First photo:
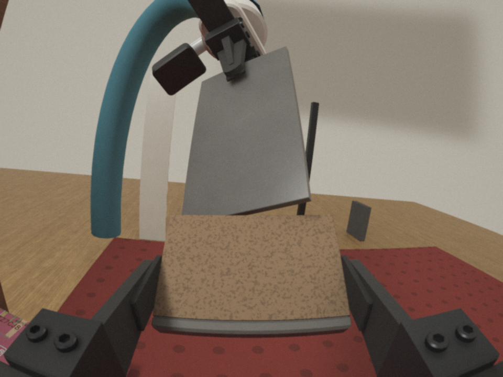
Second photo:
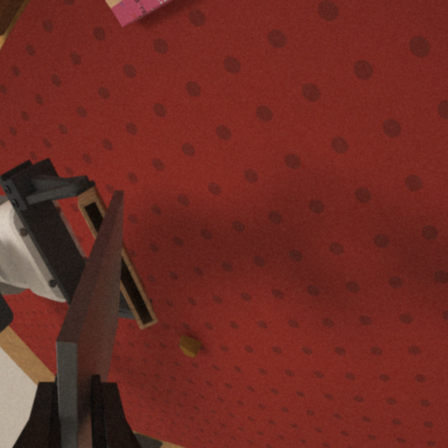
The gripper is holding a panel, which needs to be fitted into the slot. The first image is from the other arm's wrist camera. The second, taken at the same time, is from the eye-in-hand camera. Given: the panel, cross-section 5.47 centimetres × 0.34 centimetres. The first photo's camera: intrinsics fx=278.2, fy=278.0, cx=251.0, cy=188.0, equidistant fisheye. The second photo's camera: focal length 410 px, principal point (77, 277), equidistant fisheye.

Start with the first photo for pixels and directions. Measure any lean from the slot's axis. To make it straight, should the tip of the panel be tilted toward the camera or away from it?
The tip should be tilted 12° toward the camera.
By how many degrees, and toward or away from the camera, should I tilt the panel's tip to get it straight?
12 degrees, toward the camera.
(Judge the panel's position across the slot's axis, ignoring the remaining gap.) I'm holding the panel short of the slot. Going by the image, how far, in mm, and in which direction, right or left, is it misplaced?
4 mm, left
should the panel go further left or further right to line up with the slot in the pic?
further right
